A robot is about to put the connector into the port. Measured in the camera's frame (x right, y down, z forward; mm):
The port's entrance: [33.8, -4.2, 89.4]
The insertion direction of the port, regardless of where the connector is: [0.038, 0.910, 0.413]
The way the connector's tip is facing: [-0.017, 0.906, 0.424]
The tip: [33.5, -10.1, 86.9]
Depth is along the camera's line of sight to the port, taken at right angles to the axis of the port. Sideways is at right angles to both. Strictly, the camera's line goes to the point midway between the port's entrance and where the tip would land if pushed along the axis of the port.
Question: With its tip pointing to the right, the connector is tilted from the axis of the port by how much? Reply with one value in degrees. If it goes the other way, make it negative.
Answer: -3

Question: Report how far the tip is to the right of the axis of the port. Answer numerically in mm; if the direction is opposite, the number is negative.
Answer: -0.1

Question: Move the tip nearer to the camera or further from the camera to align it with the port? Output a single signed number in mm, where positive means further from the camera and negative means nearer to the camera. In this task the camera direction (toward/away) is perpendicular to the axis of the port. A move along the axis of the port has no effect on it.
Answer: -0.2
